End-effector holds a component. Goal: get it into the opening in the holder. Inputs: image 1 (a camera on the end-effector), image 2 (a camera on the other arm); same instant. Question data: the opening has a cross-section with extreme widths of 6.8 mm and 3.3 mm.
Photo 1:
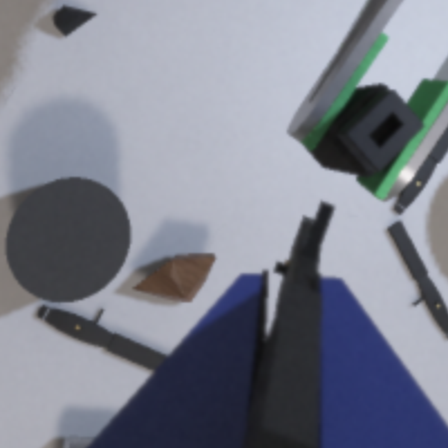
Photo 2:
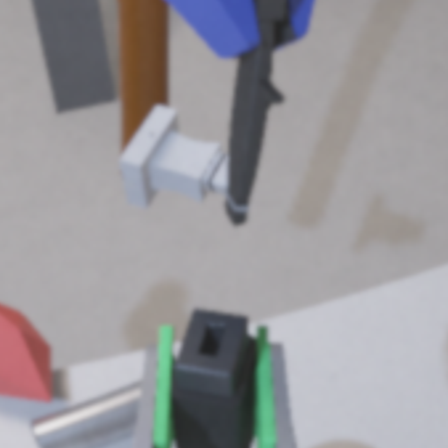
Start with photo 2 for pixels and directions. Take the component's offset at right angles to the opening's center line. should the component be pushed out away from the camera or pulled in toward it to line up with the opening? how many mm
pulled in toward the camera, 24.5 mm
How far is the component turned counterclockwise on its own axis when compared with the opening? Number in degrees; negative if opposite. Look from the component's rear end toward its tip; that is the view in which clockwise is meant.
29
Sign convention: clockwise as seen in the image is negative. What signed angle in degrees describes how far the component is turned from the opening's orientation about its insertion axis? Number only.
29
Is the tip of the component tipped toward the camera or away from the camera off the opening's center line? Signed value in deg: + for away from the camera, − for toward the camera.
-15
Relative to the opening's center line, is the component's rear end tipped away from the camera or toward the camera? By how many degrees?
Away, 15 degrees
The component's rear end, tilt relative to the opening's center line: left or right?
Right
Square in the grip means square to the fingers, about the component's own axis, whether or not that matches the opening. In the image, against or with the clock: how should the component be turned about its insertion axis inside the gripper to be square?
against the clock
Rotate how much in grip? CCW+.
+17°
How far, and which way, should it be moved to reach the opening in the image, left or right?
4.8 mm left
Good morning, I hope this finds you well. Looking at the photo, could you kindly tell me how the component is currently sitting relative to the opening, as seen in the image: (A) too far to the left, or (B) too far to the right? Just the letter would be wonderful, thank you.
B
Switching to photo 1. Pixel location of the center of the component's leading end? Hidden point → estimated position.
(304, 232)
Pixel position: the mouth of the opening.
(386, 130)
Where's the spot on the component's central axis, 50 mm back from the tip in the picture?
(288, 355)
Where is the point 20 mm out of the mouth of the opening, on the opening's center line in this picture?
(426, 130)
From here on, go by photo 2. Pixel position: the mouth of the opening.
(212, 339)
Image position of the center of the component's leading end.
(234, 219)
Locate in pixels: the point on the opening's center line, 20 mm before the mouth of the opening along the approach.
(207, 261)
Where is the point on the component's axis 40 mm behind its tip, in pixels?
(261, 13)
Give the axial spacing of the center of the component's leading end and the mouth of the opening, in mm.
4.7 mm
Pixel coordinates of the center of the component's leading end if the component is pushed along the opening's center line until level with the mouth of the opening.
(235, 237)
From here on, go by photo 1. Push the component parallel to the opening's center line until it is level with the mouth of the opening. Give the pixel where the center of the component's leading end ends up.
(298, 228)
